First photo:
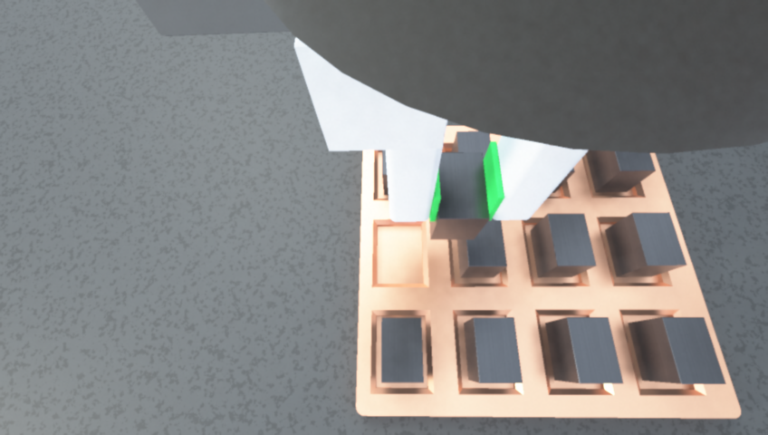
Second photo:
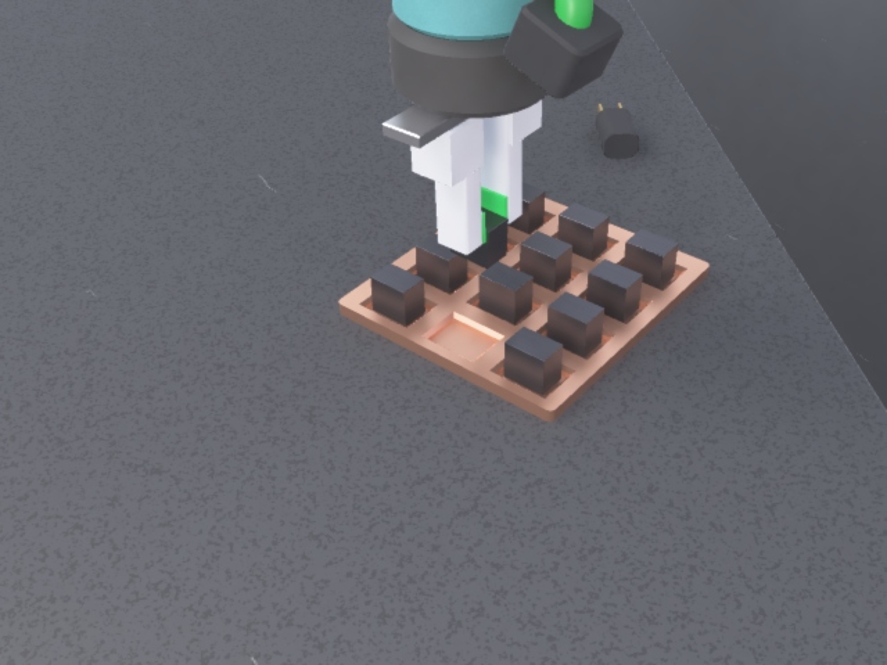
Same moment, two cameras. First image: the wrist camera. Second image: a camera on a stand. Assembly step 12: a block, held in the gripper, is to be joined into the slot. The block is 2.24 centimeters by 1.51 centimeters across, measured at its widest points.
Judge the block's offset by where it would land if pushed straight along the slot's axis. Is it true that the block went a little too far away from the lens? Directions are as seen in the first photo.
Yes

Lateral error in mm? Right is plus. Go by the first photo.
16.4 mm
